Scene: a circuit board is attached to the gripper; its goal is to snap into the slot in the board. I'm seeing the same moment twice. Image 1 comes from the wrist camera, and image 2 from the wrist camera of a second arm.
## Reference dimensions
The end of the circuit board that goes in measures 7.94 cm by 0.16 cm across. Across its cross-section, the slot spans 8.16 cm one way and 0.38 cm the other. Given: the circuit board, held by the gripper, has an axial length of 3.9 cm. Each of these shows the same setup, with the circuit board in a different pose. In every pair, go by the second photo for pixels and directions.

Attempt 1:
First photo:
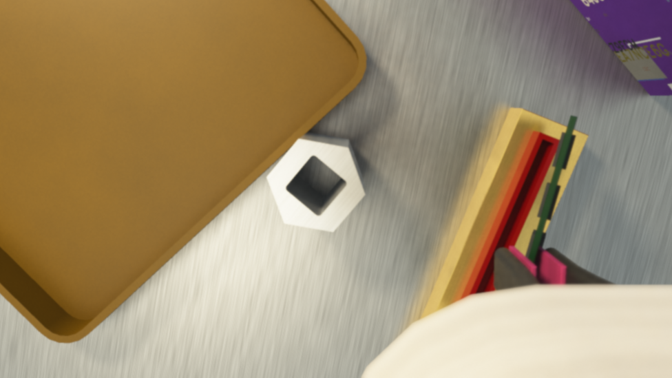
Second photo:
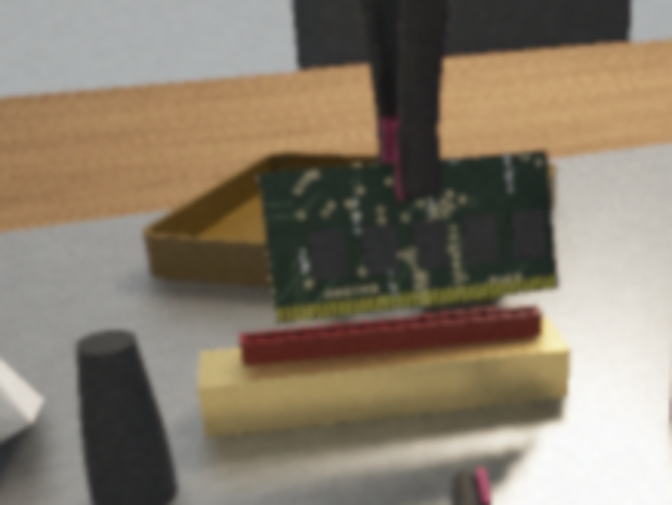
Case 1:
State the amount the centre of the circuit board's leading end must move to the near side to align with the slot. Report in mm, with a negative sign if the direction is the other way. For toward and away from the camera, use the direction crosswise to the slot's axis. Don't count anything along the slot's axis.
-6
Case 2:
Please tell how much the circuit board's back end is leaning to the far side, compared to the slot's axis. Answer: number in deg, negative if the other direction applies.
19.3

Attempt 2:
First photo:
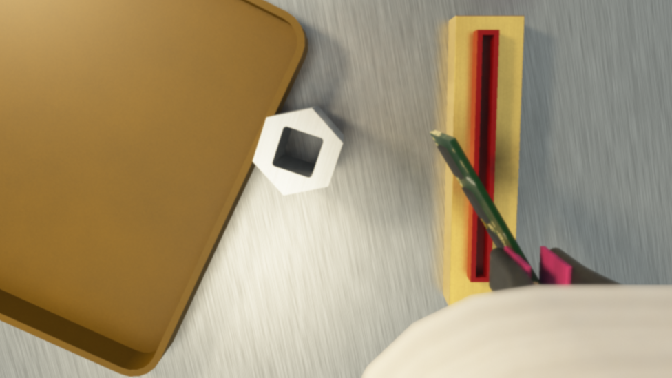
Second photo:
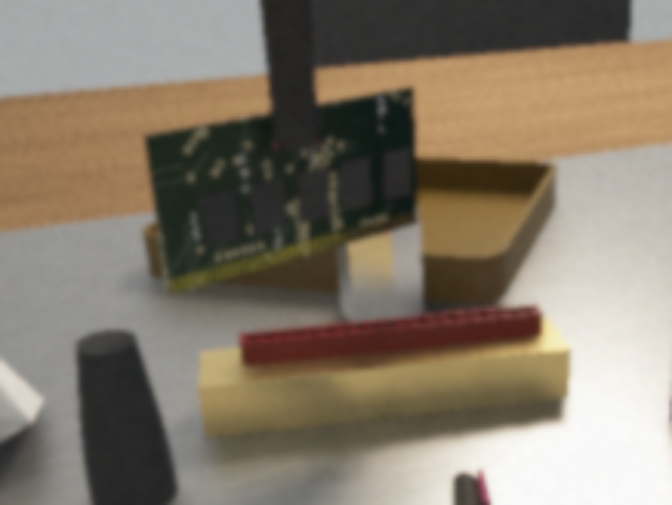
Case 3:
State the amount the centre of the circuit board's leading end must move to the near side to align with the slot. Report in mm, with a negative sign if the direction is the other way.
-2
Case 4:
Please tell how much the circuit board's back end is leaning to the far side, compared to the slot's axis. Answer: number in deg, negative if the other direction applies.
0.2

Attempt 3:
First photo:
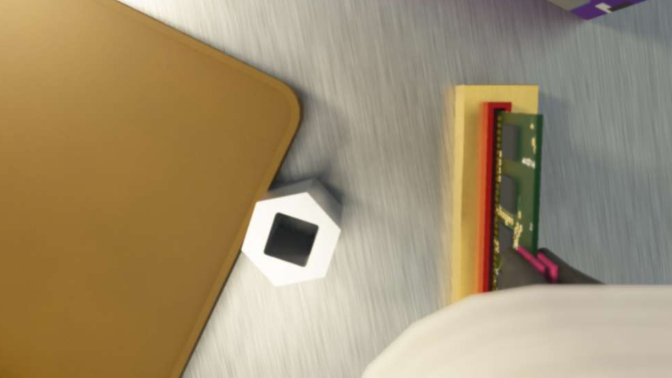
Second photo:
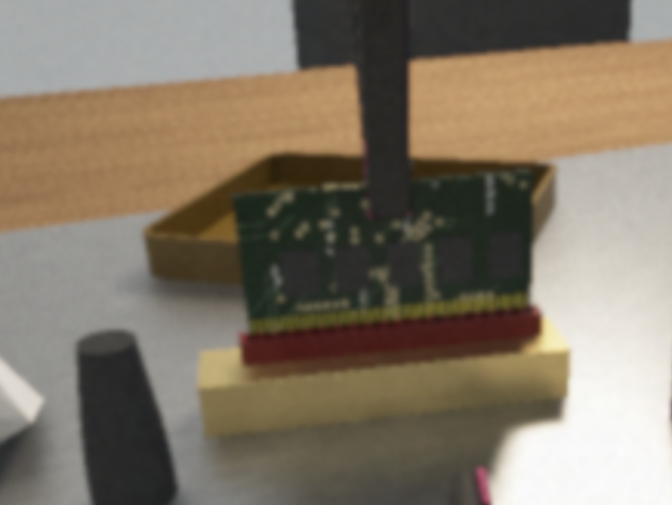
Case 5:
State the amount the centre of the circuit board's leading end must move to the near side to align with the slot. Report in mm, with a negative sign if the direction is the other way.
0
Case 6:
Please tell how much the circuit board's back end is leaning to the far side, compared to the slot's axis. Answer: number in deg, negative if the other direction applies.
0.0
